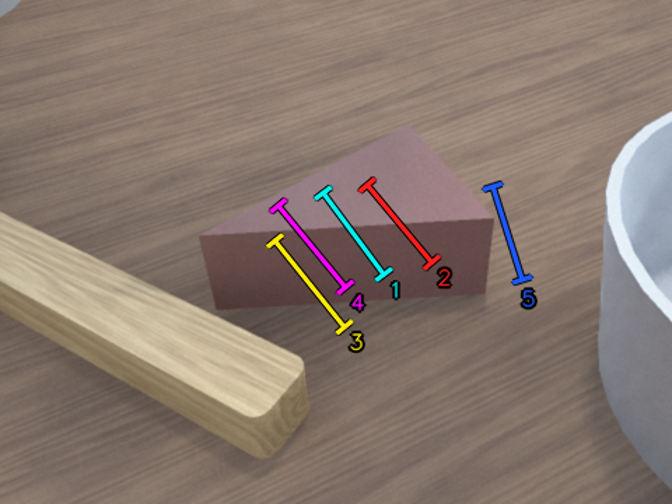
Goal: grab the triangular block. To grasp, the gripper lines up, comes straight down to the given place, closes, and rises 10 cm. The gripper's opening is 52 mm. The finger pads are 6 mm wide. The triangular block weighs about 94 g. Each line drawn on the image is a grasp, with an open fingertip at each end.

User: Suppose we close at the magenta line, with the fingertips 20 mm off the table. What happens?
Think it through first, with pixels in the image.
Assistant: Open fingertips: (278, 205) and (345, 287)
Way in: clear.
The fingers overlap it by 15 mm from their tips.
Width at the pads: 27 mm
Once gripped, the pads press on it about 20° from head-on.
Weight: about 94 g
Center of mass: (371, 227), 25 mm horizontally from the middle of where it's gripped
The pads can hold that.
Answer: It's held firmly, and lifts cleanly.
